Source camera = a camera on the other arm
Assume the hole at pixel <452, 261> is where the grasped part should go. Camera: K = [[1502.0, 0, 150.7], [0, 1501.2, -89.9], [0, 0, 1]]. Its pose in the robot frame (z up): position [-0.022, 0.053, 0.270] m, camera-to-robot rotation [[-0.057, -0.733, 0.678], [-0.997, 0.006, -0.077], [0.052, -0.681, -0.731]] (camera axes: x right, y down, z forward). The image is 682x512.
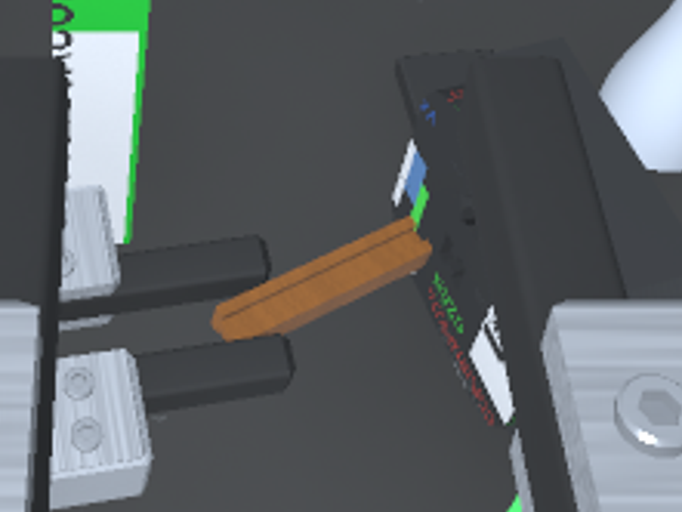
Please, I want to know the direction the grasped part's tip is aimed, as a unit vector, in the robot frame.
[0.42, -0.91, 0.00]

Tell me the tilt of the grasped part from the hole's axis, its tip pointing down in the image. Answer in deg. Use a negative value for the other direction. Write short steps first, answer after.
Tip at [416, 240]
30 mm back along its center line: [270, 310]
If it were straight, that would be at [257, 283]
The difference has a component of 29.4 px down in the image
At about 6.11 px/mm, that's 29.4 / 6.11 = 4.8 mm
Its back end leans asin(4.8 / 30) = 9° that way, so its tip points up in the image
So: -9

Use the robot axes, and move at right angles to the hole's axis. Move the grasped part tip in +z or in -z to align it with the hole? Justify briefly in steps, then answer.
Move down in the image ≈ 4.9 mm, along [-0.87, -0.23, -0.43]
Move away from the camera ≈ 2.6 mm, along [0.42, 0.11, -0.90]
z: 4.9 × -0.43 + 2.6 × -0.9 = -4.4 mm
So: -z

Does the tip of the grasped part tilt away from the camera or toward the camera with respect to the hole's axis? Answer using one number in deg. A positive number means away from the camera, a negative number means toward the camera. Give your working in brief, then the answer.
If it were straight, the grasped part would be seen about 69° from end-on
It's seen about 65° from end-on
Its back end leans 69 - 65 = 4° toward the camera, so its tip points away from the camera
So: 4

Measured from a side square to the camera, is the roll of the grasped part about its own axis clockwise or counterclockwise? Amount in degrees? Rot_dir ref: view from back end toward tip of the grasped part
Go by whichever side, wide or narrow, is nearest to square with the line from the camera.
Unclear from this view: somewhere between 2° clockwise and 33° counterclockwise. I'd look again from closer, or from another side.

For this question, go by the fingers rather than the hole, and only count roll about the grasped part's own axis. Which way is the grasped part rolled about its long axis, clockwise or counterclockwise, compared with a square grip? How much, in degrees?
Hard to tell from this view: probably between 30° clockwise and 5° counterclockwise. A closer look or another angle would help.

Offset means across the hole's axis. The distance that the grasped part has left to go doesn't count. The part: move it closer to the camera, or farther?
Farther

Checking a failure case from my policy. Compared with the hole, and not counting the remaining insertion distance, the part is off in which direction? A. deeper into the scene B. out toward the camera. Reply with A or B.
B
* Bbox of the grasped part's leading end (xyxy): [401, 216, 432, 264]
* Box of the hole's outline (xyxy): [439, 234, 465, 288]
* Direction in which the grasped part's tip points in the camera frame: [0.88, -0.31, 0.35]
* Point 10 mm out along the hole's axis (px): [400, 275]
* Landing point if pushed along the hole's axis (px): [448, 232]
